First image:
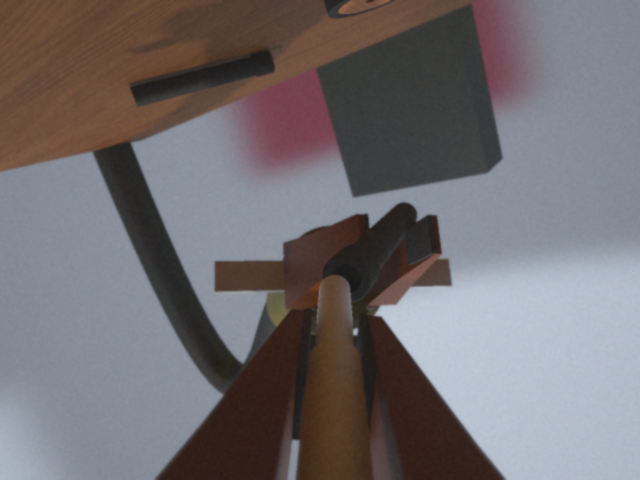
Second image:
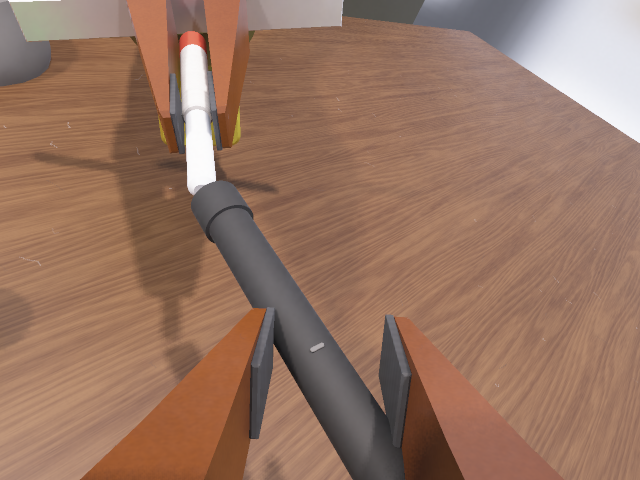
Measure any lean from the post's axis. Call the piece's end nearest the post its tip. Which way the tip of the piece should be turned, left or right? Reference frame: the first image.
It should be turned to the right.

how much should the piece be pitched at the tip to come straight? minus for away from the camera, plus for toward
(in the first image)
-2°

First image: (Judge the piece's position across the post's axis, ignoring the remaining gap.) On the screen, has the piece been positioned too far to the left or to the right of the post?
It has been positioned too far to the right.

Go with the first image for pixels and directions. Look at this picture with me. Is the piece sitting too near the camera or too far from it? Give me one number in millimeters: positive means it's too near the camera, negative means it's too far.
+1.0 mm

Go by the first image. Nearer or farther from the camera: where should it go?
farther

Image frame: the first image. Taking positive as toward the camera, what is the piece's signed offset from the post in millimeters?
+1.0 mm
